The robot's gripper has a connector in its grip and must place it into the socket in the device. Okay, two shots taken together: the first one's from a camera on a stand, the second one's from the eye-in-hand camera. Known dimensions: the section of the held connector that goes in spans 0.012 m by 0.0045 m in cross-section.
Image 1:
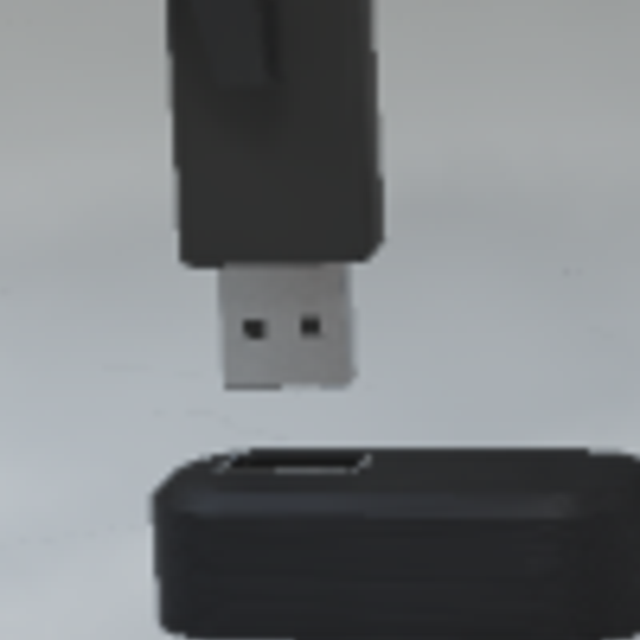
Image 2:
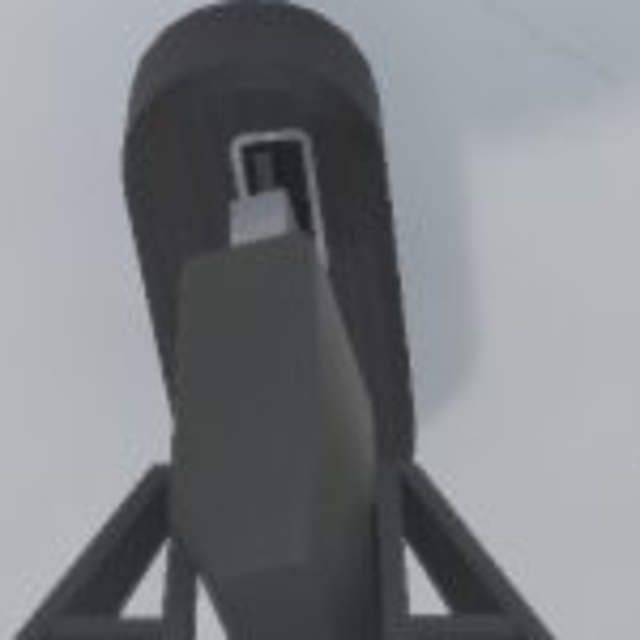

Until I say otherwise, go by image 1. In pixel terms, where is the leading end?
[290, 384]
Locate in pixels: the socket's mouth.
[293, 464]
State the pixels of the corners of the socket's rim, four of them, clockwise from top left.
[220, 470], [239, 458], [366, 459], [349, 471]
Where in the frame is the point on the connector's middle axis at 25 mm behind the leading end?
[276, 117]
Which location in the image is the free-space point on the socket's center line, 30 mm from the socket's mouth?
[276, 145]
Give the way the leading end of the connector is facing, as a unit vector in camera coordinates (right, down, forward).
[0.05, 1.00, 0.05]
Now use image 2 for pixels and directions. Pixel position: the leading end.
[279, 256]
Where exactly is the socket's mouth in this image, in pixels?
[280, 207]
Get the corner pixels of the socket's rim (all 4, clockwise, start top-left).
[238, 143], [301, 136], [320, 268], [260, 275]
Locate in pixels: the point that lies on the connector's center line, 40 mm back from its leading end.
[281, 579]
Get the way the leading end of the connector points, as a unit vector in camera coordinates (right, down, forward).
[-0.08, -0.63, 0.78]
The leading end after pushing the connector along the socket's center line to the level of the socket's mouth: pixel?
[279, 209]
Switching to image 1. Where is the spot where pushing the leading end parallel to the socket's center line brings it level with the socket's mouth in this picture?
[294, 465]
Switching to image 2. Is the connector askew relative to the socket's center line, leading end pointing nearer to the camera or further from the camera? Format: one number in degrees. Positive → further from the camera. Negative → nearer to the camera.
0
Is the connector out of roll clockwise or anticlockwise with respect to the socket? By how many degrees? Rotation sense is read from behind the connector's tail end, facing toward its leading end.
Anticlockwise, 9°
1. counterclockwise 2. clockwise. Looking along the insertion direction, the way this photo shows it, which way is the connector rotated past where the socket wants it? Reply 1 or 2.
1
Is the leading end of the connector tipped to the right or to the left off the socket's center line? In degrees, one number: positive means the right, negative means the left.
0
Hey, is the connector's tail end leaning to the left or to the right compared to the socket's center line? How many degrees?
0°
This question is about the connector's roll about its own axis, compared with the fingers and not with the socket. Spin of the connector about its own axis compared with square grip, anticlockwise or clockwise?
Anticlockwise
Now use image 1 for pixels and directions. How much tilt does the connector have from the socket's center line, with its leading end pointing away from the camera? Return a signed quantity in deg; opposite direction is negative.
0
